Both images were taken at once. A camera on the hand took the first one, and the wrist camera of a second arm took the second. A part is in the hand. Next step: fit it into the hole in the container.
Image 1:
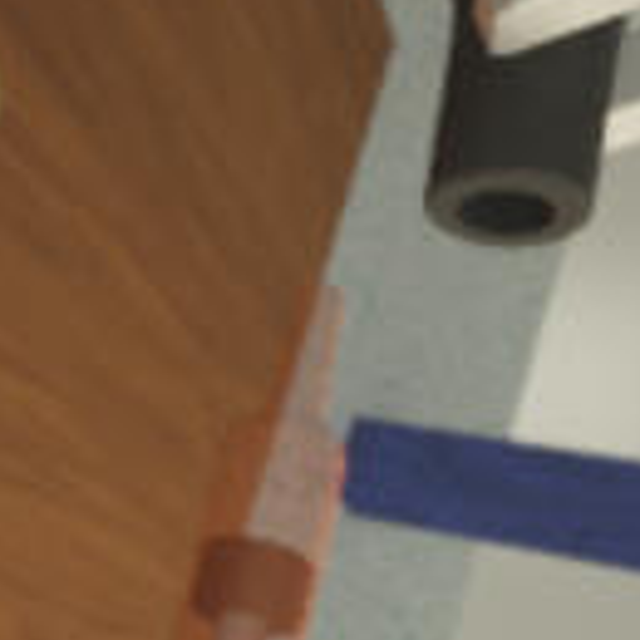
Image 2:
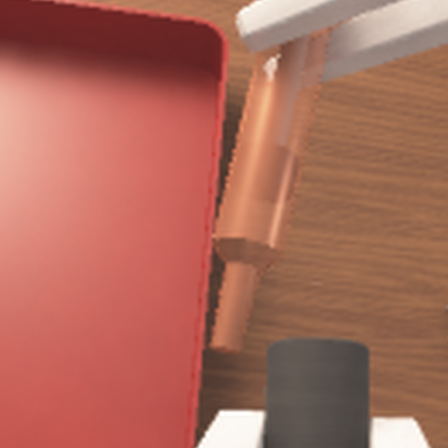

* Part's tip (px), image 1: [321, 293]
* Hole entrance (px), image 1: [505, 213]
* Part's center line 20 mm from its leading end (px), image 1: [275, 488]
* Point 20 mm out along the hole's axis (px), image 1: [465, 458]
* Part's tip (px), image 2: [225, 350]
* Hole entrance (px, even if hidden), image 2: [318, 346]
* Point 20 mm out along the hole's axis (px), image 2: [321, 202]
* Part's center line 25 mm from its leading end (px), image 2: [259, 199]
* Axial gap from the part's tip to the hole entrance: 2.1 mm
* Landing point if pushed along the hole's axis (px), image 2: [224, 363]
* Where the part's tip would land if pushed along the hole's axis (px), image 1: [325, 272]

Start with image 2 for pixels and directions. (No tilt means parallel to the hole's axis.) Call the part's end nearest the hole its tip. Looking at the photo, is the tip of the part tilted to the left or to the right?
To the left.

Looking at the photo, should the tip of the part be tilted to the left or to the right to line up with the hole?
To the right.

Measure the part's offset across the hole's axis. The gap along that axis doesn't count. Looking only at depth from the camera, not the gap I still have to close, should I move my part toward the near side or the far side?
Toward the near side.

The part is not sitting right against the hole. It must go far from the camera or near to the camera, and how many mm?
Near to the camera, by 16.5 mm.

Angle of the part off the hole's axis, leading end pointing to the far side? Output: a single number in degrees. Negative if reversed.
-1

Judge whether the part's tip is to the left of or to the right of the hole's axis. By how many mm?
12.9 mm left

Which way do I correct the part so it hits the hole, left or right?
right
